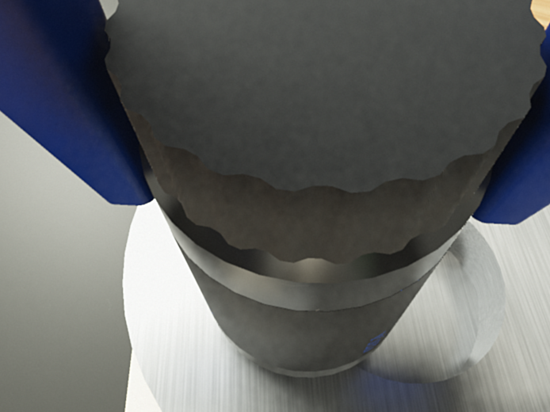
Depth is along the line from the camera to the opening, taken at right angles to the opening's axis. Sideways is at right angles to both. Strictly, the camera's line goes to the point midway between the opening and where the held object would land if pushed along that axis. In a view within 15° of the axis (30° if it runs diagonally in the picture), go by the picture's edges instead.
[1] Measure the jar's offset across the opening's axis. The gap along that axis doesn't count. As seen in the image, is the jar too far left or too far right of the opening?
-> Too far left
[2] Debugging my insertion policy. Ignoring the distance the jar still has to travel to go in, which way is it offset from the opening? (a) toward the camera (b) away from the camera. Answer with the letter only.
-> a
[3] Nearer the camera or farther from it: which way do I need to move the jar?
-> Farther from it.
